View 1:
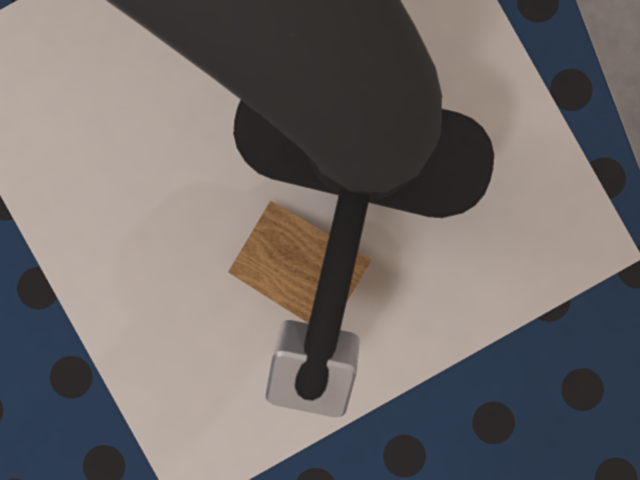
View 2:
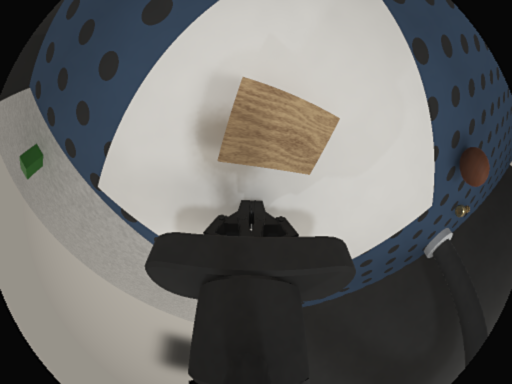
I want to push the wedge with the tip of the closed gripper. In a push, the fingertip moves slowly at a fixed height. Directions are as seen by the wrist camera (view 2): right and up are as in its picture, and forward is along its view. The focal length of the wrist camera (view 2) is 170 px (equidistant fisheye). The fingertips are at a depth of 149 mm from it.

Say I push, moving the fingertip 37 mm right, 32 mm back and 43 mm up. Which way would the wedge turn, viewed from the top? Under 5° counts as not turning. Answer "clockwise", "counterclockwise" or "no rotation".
counterclockwise
